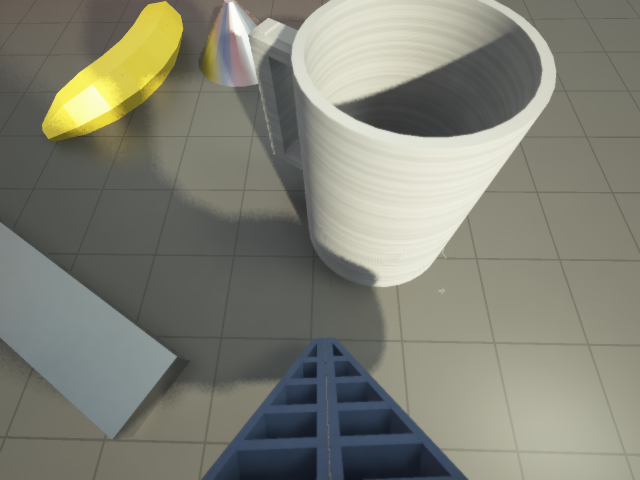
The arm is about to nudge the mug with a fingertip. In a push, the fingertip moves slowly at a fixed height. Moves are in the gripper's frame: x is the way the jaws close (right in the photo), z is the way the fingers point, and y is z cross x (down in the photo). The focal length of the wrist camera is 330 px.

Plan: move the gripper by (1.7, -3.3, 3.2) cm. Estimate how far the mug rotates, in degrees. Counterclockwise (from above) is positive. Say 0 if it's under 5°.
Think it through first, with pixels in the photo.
The push goes from (325, 353) to (355, 251).
In the photo, it goes mostly up.
The center of mass is at (375, 167). Projected to the push's height, it's at (368, 202).
The push's line passes through the center of mass.
Pushing up, through the center of mass, slides it with almost no turn.
Answer: 0
